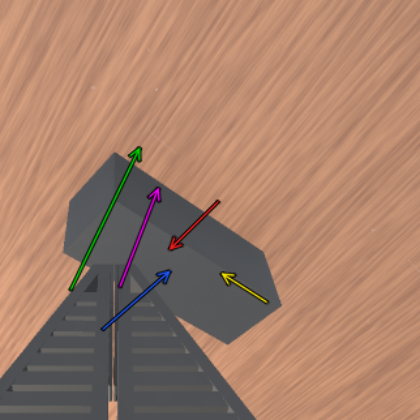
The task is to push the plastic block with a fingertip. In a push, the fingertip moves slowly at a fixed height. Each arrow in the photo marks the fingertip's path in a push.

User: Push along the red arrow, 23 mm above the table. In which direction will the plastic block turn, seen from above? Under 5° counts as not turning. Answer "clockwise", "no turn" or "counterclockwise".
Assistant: counterclockwise
